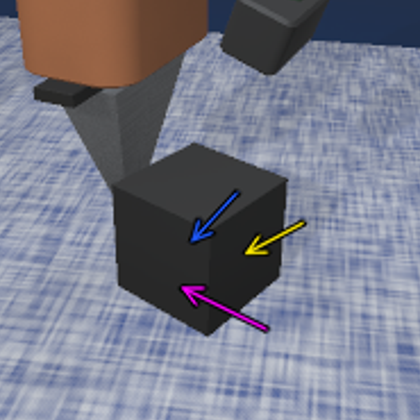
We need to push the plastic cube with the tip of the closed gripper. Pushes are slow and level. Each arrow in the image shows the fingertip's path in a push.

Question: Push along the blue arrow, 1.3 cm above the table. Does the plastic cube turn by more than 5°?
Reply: Yes.
